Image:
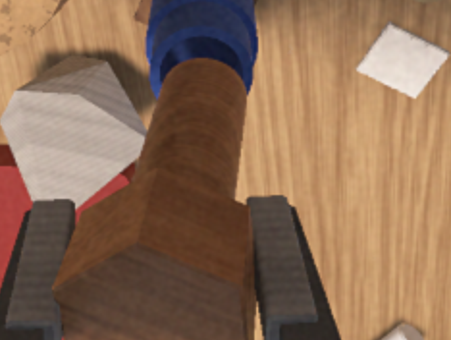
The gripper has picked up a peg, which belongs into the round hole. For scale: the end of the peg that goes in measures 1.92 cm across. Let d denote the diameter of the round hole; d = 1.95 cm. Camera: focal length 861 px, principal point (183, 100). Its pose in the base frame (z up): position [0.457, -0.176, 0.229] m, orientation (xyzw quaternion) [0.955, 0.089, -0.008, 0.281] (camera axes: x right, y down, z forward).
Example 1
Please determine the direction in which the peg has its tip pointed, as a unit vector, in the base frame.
[0.07, -0.07, -1.00]
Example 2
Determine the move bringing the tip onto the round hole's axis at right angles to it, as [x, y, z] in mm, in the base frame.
[-0.8, -0.2, 0.0]
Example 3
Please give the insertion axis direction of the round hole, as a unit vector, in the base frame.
[-0.02, -0.10, -0.99]
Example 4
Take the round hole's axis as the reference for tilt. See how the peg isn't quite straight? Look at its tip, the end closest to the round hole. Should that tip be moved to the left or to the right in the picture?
Left
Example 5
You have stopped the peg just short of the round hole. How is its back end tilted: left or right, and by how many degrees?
Left, 6°
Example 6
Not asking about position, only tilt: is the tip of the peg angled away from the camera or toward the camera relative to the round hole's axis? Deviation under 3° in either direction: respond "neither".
neither
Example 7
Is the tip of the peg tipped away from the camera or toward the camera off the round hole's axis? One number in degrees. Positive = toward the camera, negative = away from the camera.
1
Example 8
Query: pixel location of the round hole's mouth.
(201, 74)
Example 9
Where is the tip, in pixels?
(204, 93)
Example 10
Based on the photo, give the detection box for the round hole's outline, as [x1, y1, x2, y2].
[159, 36, 243, 111]
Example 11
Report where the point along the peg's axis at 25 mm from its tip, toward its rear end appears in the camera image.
(191, 151)
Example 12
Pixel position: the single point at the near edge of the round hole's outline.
(201, 36)
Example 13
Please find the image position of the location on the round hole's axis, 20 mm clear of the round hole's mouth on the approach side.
(200, 114)
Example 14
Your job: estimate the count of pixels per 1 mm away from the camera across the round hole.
3.9
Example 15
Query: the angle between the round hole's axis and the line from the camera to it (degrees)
25
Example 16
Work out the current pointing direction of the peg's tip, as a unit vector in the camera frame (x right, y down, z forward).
[0.12, -0.47, 0.88]
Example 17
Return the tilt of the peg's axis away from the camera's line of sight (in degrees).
28
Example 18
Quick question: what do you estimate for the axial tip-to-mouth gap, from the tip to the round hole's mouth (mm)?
9.9
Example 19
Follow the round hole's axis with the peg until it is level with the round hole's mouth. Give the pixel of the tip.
(204, 74)
